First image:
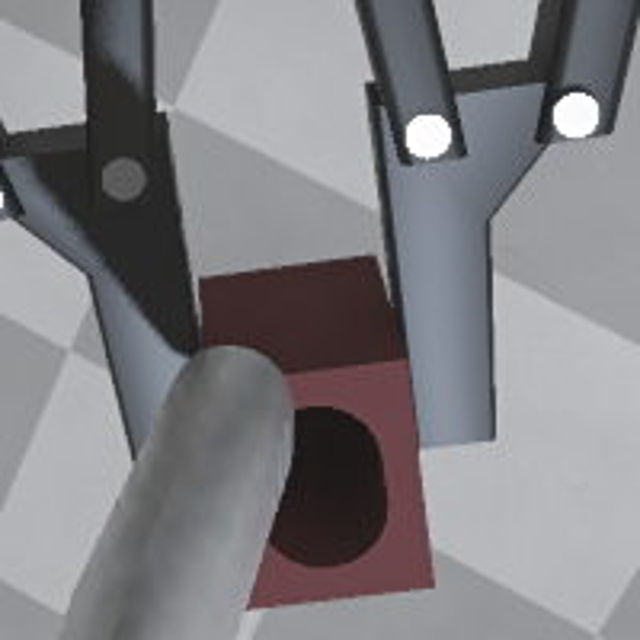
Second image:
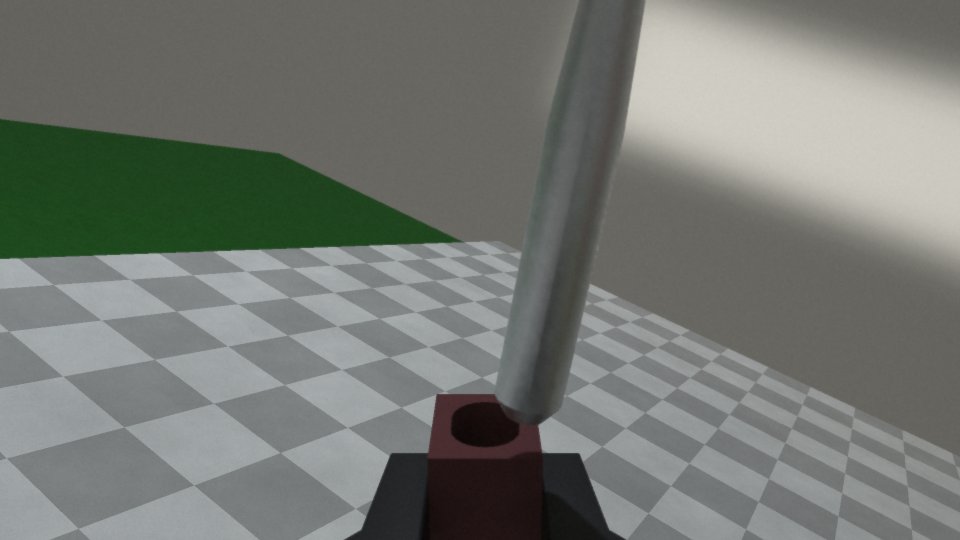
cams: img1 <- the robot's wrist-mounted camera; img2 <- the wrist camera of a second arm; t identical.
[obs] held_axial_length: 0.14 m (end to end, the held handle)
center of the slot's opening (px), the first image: (320, 487)
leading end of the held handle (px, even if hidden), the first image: (237, 410)
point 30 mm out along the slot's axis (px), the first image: (339, 612)
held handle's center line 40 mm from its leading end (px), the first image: (168, 585)
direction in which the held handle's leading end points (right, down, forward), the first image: [0.23, -0.29, 0.93]
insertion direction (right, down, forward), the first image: [0.07, -0.28, 0.96]
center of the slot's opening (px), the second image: (485, 423)
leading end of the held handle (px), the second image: (525, 411)
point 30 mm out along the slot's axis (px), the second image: (485, 282)
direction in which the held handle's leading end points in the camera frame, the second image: [-0.17, 0.94, 0.29]
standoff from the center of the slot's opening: 10.0 mm
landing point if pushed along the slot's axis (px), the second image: (524, 459)
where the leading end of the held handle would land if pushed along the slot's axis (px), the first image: (234, 376)
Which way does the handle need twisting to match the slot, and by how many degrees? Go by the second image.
Counterclockwise, 8°
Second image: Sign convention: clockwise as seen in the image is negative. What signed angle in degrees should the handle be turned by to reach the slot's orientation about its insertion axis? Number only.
8
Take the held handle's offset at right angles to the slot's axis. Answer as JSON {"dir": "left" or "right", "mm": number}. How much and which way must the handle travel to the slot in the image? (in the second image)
{"dir": "left", "mm": 7.6}
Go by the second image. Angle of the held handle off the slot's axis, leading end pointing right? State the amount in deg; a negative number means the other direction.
-10
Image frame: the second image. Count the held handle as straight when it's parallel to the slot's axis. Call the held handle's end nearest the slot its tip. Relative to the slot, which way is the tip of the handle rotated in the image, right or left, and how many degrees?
Left, 10 degrees
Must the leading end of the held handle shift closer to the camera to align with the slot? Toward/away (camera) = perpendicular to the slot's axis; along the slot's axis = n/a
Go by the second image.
no
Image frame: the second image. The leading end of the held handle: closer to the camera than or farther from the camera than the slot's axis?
closer
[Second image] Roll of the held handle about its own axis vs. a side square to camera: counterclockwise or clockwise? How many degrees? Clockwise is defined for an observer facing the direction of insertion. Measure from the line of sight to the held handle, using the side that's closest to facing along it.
0°
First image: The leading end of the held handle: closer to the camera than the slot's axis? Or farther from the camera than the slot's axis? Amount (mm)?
closer, 13.4 mm
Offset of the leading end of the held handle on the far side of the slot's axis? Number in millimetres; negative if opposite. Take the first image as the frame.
-13.4
